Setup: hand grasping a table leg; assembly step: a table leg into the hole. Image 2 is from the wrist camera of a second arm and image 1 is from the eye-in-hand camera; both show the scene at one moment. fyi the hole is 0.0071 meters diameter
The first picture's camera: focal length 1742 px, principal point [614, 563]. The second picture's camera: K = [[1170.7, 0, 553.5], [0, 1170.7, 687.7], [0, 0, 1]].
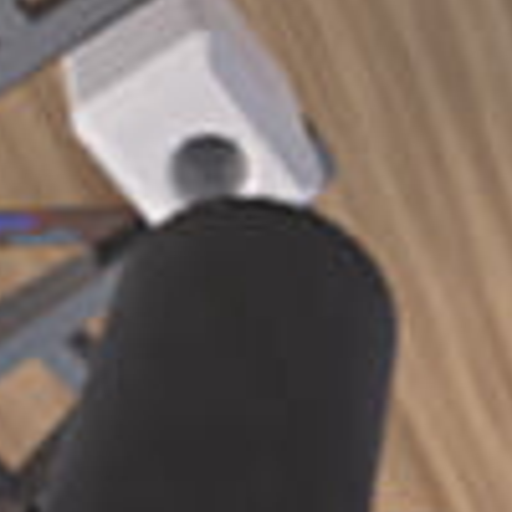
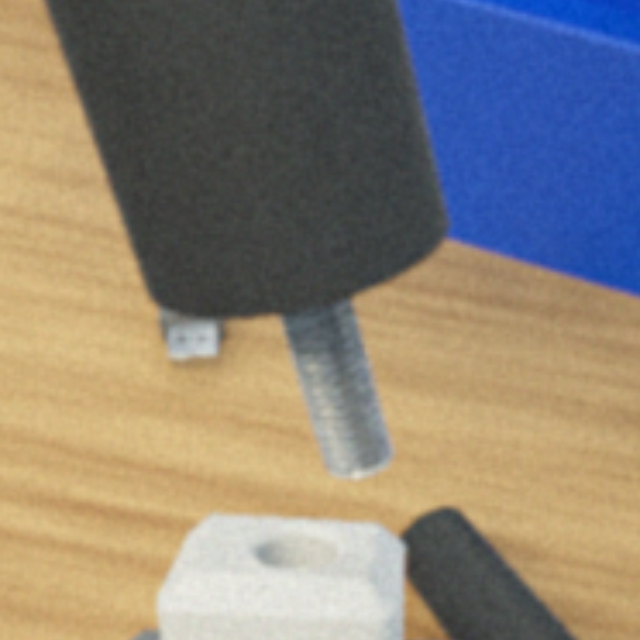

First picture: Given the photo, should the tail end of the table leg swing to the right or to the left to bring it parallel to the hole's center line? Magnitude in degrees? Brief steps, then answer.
Tip at [278, 239]
30 mm back along its center line: [240, 398]
If it were straight, that would be at [342, 435]
The difference has a component of 86.1 px to the left
At about 13.33 px/mm, that's 86.1 / 13.33 = 6.5 mm
Its tail end leans asin(6.5 / 30) = 13° that way, so its tip points to the right
So: Right, 13°
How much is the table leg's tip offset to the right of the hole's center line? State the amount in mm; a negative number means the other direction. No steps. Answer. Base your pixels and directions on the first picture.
3.9
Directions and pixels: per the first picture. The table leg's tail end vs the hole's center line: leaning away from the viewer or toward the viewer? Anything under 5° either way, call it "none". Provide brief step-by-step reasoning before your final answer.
Tip at [278, 239]
30 mm back along its center line: [240, 398]
If it were straight, that would be at [342, 435]
The difference has a component of 54.2 px toward the viewer
At about 10.69 px/mm, that's 54.2 / 10.69 = 5.1 mm
Its tail end leans asin(5.1 / 30) = 10° that way, so its tip points away from the viewer
So: Toward
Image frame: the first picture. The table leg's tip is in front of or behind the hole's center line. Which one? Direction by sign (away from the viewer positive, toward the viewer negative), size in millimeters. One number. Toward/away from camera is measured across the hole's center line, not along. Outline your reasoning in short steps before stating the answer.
The first picture: tip at [278, 239], hole at [212, 172]
The second picture: tip at [360, 461], hole at [297, 547]
Let g be the gap along the axis, d the offset away from the first picture's camera, and s the offset to the right in the first picture
s ≈ 3.9 mm
In the first picture it looks 6.9 mm out along the axis: 0.48 g + 0.88 d - 0.02 s = 6.9
In the second picture it looks 7.1 mm out along the axis: 0.89 g - 0.21 d + 0.4 s = 7.1
Solving: g = 7.2 mm, d = 4.0 mm
So: 4.0
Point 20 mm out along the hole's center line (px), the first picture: [244, 288]
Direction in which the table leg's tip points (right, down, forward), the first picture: [-0.06, -0.55, 0.83]
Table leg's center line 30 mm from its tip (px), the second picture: [247, 76]
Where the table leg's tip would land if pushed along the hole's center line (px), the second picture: [360, 538]
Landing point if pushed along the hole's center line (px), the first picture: [266, 199]
